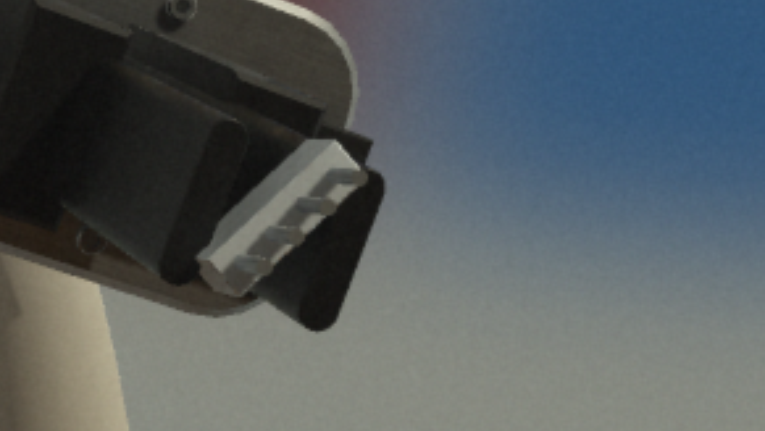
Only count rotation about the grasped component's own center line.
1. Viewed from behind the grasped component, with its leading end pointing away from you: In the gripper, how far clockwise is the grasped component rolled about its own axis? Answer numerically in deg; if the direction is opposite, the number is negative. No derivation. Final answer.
-29.1
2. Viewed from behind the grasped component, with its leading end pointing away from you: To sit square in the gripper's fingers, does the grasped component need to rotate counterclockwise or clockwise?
Clockwise
